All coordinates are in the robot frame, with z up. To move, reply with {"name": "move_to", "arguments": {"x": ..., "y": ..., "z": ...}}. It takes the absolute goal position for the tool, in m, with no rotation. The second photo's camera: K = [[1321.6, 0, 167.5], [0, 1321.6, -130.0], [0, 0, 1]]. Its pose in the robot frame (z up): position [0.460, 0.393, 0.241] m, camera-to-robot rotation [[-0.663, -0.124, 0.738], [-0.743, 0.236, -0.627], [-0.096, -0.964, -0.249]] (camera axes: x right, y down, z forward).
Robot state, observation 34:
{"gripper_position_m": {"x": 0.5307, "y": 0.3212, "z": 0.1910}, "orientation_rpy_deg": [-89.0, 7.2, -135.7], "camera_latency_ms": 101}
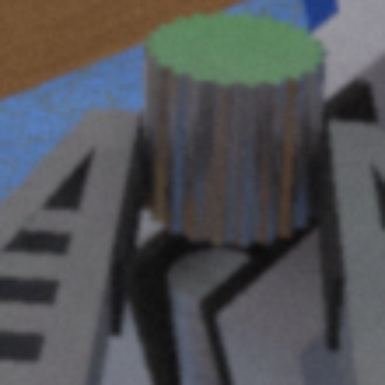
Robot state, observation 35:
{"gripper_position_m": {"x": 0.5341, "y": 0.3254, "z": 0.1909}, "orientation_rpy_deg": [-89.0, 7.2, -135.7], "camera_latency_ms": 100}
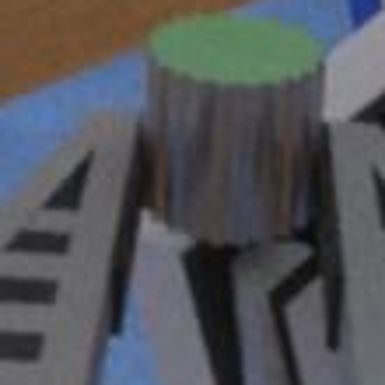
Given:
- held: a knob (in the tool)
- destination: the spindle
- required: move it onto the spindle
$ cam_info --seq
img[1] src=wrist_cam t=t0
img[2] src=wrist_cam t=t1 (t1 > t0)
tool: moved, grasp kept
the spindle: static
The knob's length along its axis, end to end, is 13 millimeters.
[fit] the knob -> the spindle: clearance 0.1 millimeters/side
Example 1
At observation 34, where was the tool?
{"x": 0.5307, "y": 0.3212, "z": 0.1910}
